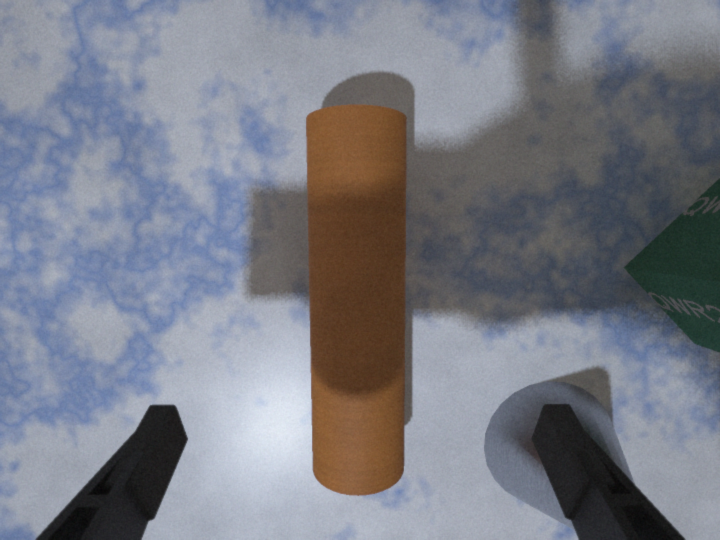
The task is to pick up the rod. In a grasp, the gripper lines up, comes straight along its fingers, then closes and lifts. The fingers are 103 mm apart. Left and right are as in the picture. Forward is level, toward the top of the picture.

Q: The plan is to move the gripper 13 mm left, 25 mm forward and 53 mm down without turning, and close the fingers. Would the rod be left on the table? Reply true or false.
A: false
